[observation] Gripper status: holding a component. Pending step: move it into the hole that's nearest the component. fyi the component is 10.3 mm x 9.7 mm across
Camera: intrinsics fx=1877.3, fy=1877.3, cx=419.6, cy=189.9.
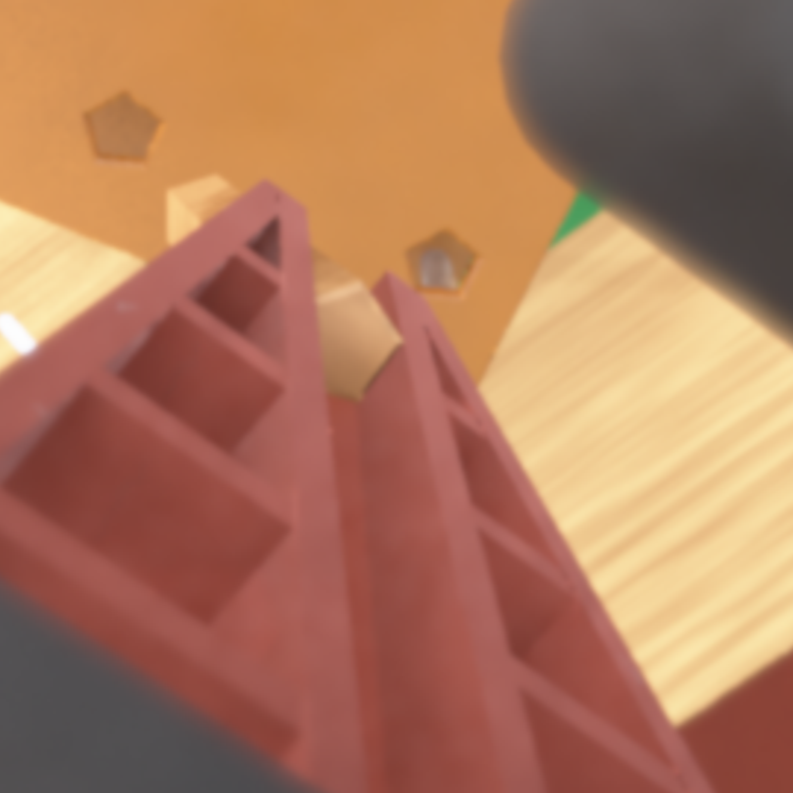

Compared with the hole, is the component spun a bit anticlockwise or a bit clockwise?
clockwise
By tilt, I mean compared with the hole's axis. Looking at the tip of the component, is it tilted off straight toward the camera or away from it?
Away
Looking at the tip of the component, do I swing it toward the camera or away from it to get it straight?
Toward
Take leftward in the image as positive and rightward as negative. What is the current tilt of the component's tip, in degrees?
8°
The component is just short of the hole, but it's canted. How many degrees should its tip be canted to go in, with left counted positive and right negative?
-8°
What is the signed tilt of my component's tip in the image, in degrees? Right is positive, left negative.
-8°
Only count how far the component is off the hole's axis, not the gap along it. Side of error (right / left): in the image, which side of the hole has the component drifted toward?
Right
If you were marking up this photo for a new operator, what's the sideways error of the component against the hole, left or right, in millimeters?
Right, 12.4 mm
